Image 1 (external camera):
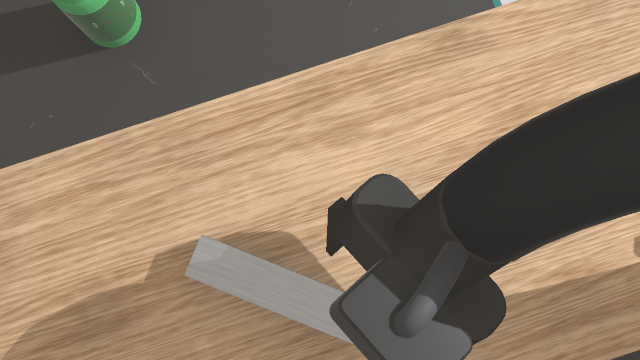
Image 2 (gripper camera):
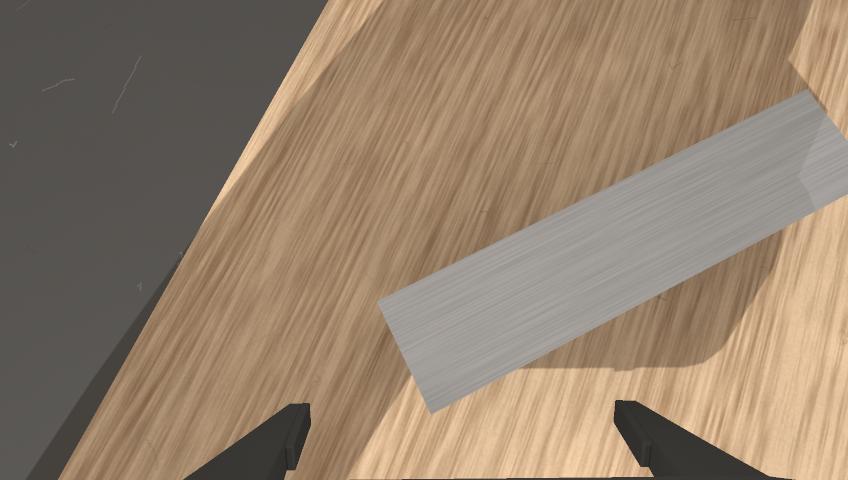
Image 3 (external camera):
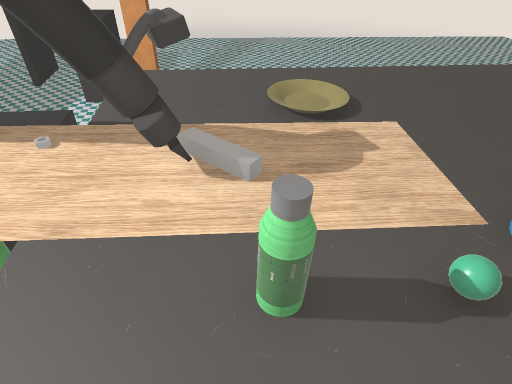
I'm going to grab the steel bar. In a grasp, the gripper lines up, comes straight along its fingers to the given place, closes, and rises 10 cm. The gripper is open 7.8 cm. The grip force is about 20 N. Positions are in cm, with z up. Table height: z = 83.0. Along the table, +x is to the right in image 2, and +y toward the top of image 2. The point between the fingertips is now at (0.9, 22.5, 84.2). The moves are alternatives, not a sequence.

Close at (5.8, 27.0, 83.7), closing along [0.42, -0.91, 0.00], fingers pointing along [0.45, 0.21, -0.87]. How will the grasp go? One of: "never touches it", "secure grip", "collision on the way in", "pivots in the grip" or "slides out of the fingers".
secure grip

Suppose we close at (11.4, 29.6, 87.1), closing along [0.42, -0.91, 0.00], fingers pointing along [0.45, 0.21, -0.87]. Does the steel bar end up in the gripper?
No.

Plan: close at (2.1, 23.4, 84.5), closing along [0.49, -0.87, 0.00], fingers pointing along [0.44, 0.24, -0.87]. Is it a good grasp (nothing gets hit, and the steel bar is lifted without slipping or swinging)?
No

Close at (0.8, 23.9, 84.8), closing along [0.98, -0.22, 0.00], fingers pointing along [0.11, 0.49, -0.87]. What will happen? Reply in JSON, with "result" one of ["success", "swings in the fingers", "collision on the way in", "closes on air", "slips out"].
{"result": "slips out"}

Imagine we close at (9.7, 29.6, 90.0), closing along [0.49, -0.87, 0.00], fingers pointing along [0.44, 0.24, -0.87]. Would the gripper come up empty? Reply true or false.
true

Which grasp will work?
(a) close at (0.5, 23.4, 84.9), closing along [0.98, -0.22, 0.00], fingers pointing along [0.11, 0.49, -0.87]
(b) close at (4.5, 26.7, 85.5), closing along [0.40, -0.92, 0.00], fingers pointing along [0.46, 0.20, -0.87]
(b)

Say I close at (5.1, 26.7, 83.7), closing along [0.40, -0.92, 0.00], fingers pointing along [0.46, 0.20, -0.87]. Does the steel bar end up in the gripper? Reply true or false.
true

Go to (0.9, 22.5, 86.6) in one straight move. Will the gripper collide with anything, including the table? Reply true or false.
false

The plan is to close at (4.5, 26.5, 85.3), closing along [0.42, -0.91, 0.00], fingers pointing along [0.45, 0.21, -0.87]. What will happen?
It's held firmly, and lifts cleanly.

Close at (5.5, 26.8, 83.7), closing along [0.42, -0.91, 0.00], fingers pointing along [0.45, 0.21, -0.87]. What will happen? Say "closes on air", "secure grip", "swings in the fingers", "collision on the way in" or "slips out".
secure grip

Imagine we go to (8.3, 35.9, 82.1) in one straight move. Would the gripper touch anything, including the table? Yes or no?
Yes

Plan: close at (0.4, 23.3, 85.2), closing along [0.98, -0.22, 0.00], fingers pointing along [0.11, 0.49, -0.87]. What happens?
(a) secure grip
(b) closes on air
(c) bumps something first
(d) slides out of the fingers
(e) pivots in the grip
d

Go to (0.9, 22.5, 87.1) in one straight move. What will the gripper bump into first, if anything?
Nothing

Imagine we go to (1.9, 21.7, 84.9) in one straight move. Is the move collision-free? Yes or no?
Yes

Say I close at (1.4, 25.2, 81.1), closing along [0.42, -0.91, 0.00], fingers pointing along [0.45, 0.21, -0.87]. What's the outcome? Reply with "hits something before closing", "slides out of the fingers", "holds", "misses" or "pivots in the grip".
hits something before closing

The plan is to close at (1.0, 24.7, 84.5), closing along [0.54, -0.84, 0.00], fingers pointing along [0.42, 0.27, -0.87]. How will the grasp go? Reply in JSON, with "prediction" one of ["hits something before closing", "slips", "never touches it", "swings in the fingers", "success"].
{"prediction": "swings in the fingers"}

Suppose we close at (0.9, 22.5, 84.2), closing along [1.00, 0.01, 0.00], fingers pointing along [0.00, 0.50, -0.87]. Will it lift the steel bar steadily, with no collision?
No.
